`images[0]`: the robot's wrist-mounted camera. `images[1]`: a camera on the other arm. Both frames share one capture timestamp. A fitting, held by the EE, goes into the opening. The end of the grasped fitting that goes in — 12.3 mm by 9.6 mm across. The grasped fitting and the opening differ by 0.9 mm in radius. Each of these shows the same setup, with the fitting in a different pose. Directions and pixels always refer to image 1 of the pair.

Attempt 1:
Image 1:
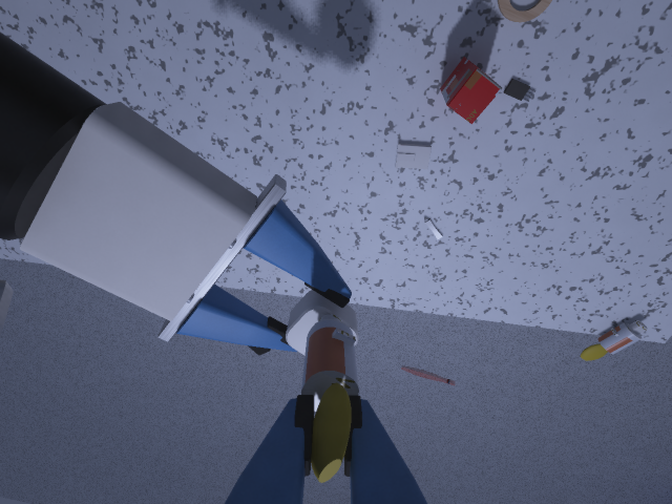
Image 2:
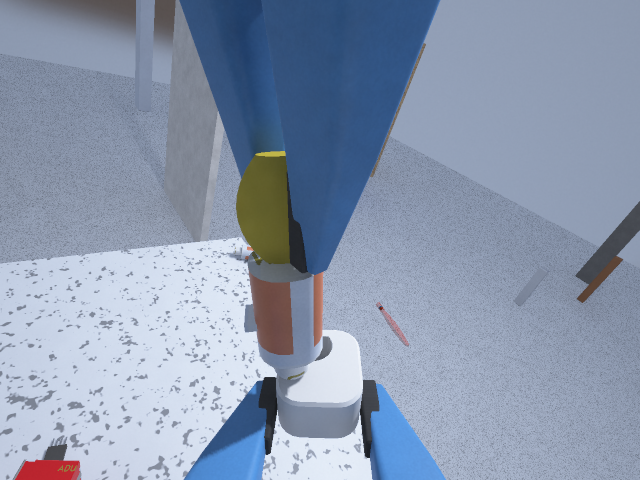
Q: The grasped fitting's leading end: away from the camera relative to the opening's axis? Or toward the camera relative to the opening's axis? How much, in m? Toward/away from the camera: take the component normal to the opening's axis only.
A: toward, 0.0118 m

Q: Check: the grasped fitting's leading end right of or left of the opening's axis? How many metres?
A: left, 0.0035 m
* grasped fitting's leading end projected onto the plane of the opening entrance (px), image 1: (330,322)

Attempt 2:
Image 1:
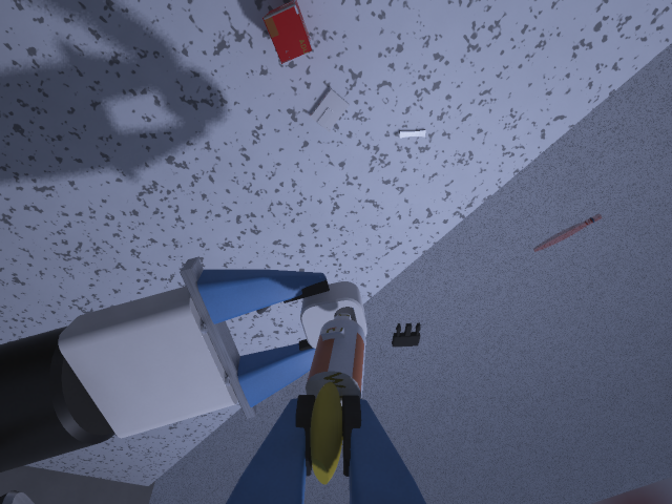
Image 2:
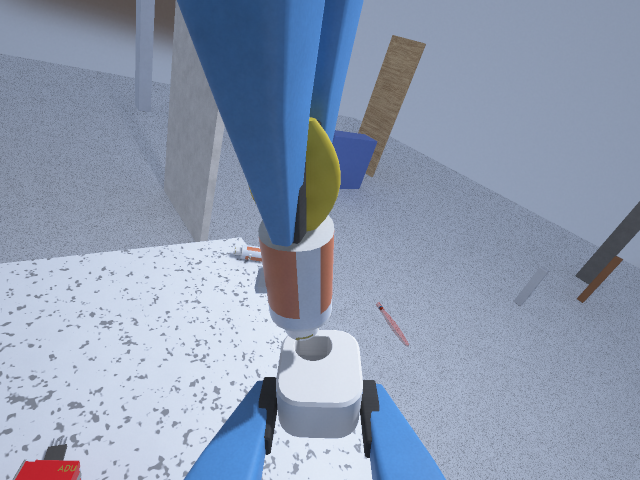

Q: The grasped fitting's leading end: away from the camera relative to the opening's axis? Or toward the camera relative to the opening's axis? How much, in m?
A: toward, 0.0038 m

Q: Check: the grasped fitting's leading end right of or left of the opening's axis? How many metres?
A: left, 0.0011 m
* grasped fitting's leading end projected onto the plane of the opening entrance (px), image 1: (344,312)

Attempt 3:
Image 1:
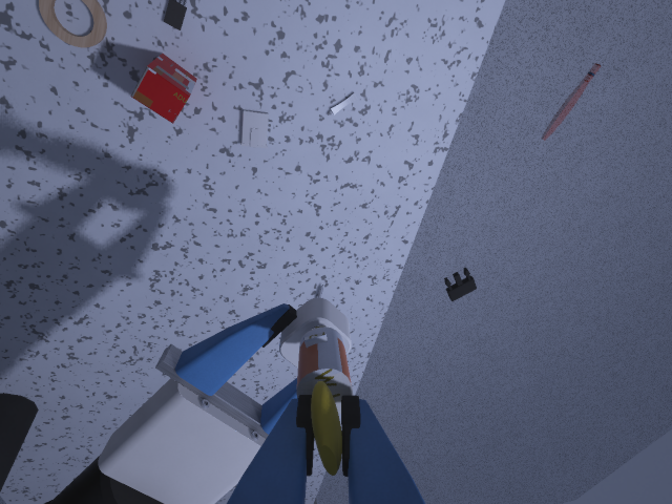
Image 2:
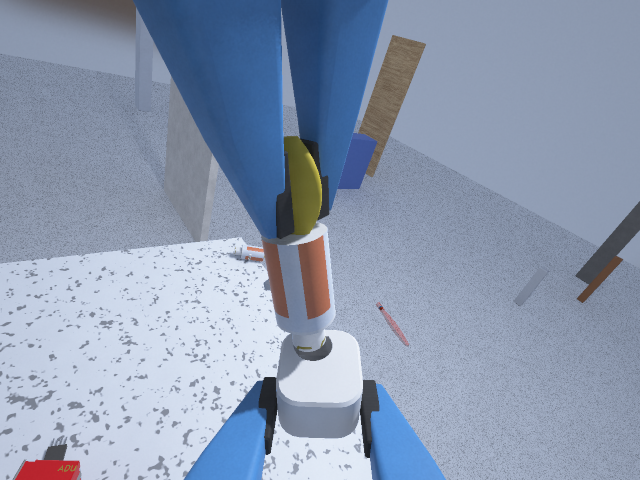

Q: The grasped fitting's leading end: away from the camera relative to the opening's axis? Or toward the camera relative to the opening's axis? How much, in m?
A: toward, 0.0015 m

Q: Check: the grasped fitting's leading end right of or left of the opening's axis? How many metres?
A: left, 0.0004 m
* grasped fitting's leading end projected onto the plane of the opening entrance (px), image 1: (321,334)

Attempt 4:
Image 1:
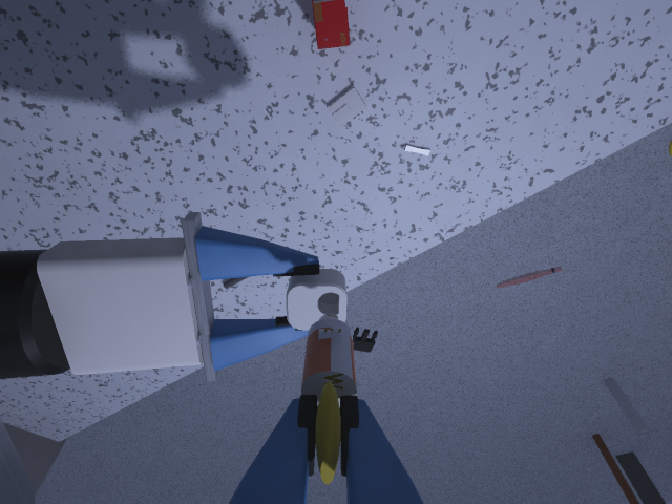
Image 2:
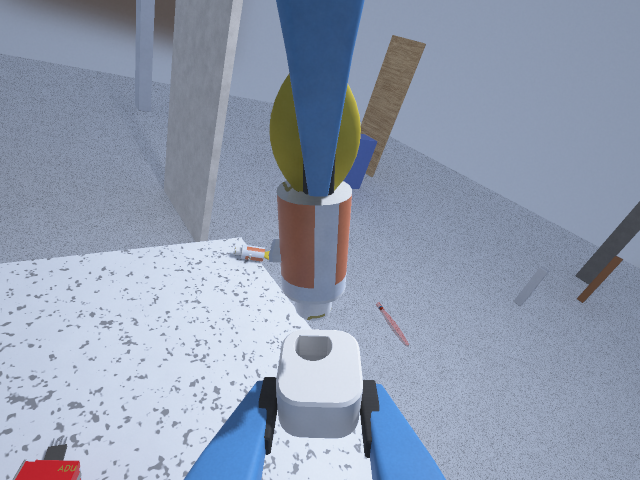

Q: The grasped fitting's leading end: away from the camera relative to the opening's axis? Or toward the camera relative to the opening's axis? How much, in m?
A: 0.0000 m

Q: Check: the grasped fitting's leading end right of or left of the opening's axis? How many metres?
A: 0.0000 m
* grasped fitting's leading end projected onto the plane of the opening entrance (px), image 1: (330,304)
